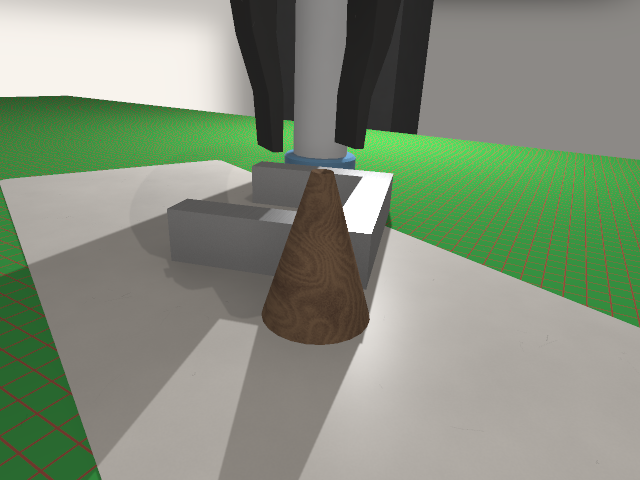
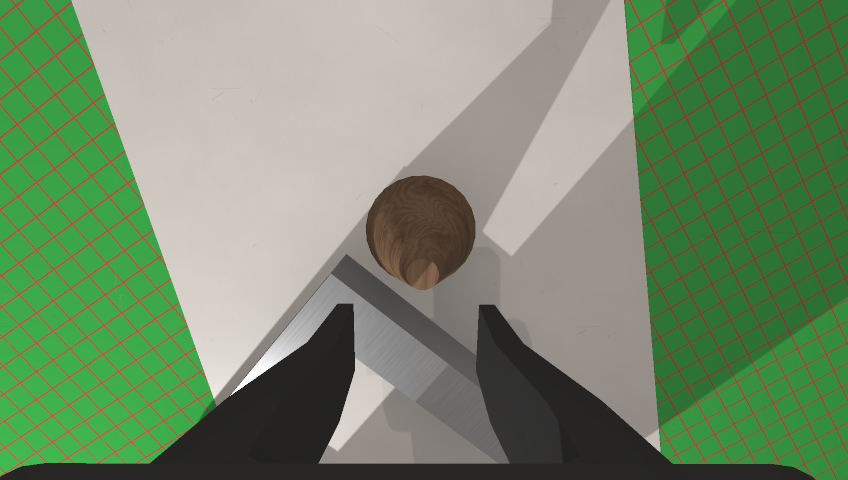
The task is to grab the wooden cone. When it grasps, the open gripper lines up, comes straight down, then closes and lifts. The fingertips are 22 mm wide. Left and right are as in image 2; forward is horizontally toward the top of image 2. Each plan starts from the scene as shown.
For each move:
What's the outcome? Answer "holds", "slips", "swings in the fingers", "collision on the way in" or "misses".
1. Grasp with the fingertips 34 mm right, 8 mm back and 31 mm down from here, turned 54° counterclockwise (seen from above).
misses
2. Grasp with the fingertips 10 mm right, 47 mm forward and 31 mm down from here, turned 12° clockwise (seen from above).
misses
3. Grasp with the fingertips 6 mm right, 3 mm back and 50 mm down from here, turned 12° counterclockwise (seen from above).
collision on the way in
